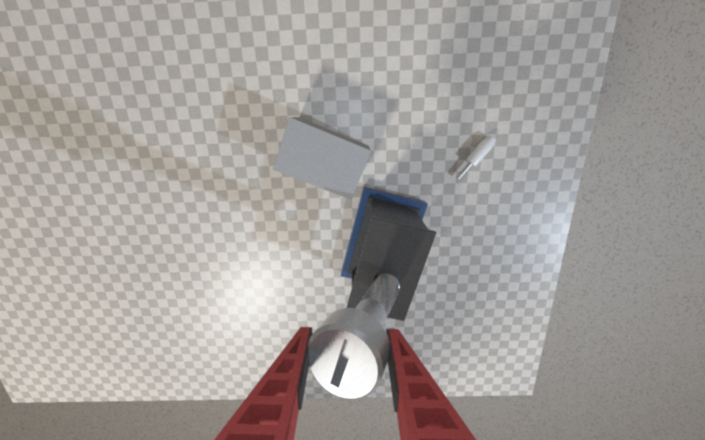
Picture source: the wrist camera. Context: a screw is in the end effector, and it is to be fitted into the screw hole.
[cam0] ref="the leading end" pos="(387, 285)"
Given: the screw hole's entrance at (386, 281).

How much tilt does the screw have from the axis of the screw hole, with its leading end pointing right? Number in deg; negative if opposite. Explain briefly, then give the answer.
Leading end at (387, 285)
50 mm back along its center line: (370, 314)
If it were straight, that would be at (396, 328)
The difference has a component of 22.3 px left
At about 1.62 px/mm, that's 22.3 / 1.62 = 13.8 mm
Its tail end leans asin(13.8 / 50) = 16° that way, so its leading end points right
Answer: 16

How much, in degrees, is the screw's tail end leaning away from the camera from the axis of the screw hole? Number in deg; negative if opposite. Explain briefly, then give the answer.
Leading end at (387, 285)
50 mm back along its center line: (370, 314)
If it were straight, that would be at (396, 328)
The difference has a component of 14.9 px towards the camera
At about 1.34 px/mm, that's 14.9 / 1.34 = 11.1 mm
Its tail end leans asin(11.1 / 50) = 13° that way, so its leading end points away from the camera
Answer: -13

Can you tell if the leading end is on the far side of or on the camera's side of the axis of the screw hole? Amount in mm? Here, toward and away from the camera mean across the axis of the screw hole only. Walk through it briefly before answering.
Leading end at (387, 285), screw hole at (386, 281)
Gap along the axis ≈ 6.9 mm
Pushed straight in, it lands at (386, 280)
Its miss has a component of 0.5 px towards the camera
Scale that way ≈ 1.09 px/mm
Offset = 0.5 / 1.09 = 0.5 mm
Answer: Camera's side, 0.5 mm

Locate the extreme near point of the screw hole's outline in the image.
(384, 269)

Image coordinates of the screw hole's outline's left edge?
(373, 283)

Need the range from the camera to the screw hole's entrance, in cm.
24.5 cm

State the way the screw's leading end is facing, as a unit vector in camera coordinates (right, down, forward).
[0.33, -0.16, 0.93]

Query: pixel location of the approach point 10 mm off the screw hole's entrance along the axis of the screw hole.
(387, 287)

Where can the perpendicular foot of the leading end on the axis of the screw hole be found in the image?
(387, 285)
